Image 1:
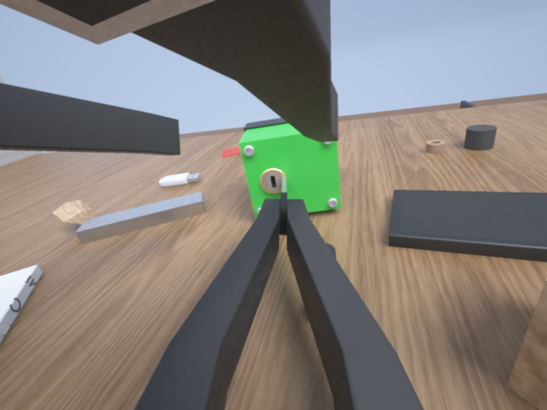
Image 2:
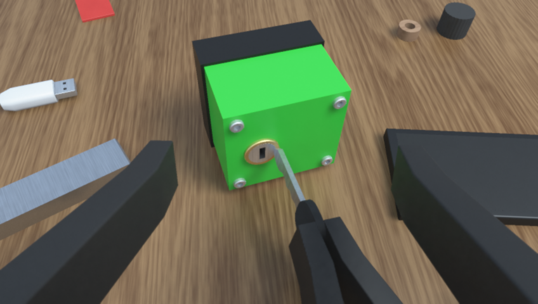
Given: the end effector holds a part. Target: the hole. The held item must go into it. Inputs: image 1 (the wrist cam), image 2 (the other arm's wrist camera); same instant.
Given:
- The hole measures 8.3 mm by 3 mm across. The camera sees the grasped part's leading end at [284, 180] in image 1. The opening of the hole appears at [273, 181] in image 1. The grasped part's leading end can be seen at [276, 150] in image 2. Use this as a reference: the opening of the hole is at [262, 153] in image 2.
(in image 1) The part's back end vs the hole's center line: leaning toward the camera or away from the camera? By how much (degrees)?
1° away

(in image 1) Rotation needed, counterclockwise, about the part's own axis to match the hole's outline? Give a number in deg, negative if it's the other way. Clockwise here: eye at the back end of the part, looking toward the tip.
9
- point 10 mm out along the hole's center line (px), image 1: [272, 188]
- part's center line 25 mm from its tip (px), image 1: [283, 197]
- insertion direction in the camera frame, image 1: [0.04, -0.46, 0.88]
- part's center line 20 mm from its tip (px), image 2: [290, 183]
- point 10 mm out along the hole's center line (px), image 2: [268, 169]
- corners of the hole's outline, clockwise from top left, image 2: [259, 148], [265, 147], [265, 157], [259, 159]
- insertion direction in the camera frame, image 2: [-0.32, -0.75, 0.58]
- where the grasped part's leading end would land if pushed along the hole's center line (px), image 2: [276, 149]
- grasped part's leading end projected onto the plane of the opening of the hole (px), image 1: [284, 180]

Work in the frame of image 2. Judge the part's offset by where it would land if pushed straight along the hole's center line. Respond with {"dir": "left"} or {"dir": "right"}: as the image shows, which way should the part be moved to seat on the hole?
{"dir": "left"}

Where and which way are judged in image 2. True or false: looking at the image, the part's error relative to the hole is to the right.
True
